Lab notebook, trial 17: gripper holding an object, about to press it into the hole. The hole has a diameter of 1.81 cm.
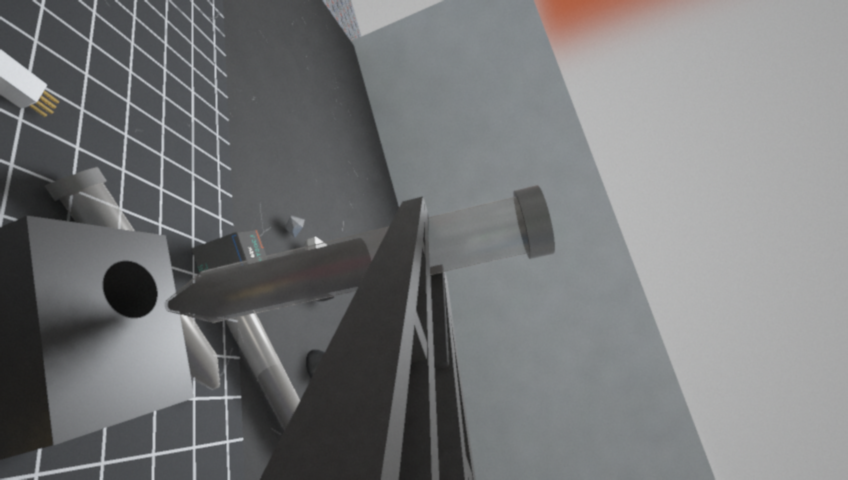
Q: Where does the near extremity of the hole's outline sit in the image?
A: [104, 297]

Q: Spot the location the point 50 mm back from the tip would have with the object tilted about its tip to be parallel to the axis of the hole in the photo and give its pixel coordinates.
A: [313, 257]

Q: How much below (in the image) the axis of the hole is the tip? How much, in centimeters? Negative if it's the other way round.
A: 0.84

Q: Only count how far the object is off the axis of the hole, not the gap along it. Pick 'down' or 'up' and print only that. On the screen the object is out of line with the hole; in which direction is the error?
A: down

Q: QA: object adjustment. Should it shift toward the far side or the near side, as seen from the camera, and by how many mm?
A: Near side, 3.0 mm

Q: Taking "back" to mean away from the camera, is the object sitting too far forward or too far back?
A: too far back

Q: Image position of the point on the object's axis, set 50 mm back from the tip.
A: [321, 270]

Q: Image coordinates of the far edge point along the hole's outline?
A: [155, 282]

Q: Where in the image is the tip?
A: [169, 305]

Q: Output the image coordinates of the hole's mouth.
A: [132, 289]

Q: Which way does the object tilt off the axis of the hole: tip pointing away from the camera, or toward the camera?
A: Toward

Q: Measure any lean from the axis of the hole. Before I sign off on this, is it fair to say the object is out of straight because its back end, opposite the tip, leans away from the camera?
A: Yes

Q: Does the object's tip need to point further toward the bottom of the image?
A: Yes

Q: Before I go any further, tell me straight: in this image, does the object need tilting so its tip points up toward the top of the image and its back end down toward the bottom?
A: No

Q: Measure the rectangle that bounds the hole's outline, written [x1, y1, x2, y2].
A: [102, 260, 157, 318]

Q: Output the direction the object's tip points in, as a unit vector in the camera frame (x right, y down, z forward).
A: [-0.97, 0.22, 0.13]
